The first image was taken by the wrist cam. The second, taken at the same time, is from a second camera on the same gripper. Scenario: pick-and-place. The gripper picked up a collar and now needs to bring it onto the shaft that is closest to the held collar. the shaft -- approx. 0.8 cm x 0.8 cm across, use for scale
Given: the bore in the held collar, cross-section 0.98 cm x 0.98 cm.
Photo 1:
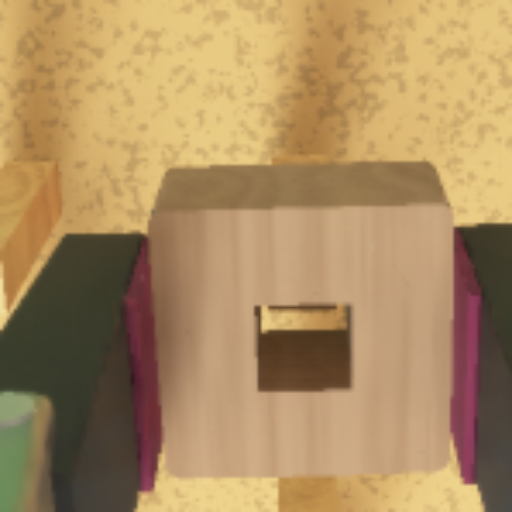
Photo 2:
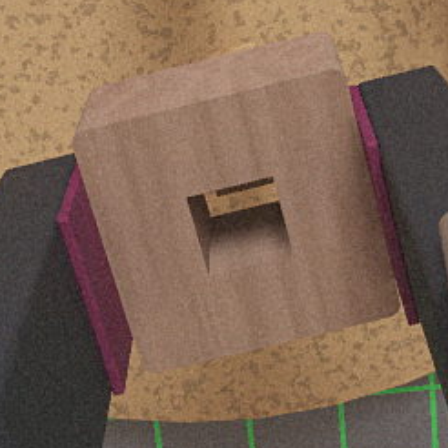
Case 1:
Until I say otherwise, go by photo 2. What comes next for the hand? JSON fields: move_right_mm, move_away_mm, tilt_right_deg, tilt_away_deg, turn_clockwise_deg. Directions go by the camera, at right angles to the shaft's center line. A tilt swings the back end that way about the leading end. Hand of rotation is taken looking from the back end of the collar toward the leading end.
{"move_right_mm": 0.1, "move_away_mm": -0.1, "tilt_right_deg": 0, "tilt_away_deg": 0, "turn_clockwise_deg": 0}
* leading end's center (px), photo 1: (302, 290)
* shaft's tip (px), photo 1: (301, 279)
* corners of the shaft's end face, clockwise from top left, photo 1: (266, 248), (335, 246), (336, 309), (268, 311)
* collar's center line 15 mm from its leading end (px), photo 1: (304, 345)
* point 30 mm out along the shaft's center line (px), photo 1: (303, 395)
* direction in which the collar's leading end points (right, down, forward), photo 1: [-0.03, -0.28, 0.96]
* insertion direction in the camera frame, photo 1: [-0.03, -0.28, 0.96]
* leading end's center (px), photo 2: (239, 172)
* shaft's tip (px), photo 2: (239, 161)
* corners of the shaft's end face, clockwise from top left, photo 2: (201, 140), (262, 124), (277, 182), (217, 197)
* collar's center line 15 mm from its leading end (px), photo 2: (240, 223)
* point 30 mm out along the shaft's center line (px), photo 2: (243, 269)
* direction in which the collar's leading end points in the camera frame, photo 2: [-0.03, -0.28, 0.96]
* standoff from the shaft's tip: 0.36 cm
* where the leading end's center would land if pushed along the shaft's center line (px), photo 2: (238, 161)
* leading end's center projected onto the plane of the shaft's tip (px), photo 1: (302, 279)
